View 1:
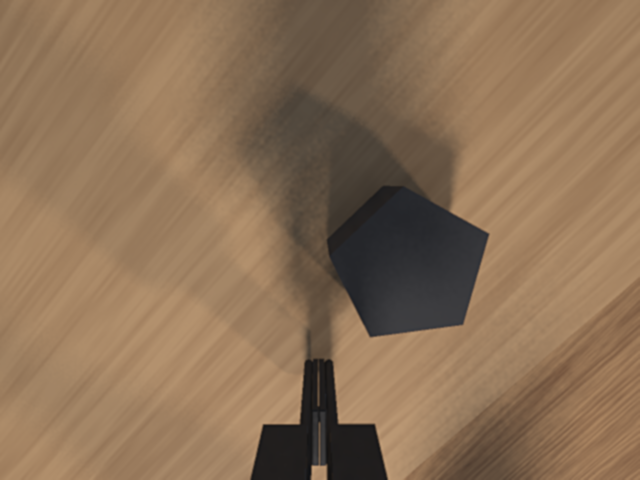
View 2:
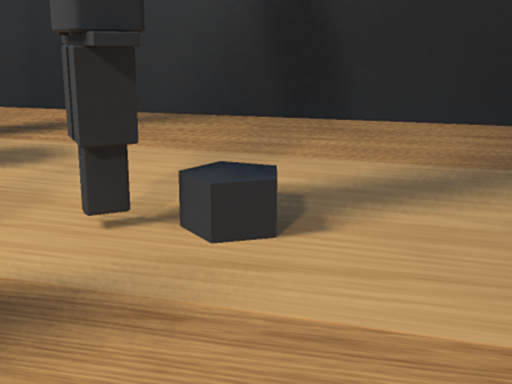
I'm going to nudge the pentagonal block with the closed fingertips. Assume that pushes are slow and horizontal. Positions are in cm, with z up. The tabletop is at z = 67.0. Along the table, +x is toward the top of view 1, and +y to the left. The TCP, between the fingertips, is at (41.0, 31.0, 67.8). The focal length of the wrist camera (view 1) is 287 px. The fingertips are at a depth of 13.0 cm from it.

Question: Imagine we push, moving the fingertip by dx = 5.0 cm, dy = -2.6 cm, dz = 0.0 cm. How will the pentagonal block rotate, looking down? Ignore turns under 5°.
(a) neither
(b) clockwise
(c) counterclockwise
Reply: a

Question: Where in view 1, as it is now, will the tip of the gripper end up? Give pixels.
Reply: (381, 275)

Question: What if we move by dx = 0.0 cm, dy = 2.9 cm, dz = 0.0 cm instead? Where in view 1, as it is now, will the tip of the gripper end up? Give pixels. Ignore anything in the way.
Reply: (255, 381)

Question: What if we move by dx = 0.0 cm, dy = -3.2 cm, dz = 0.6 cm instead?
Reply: (393, 389)
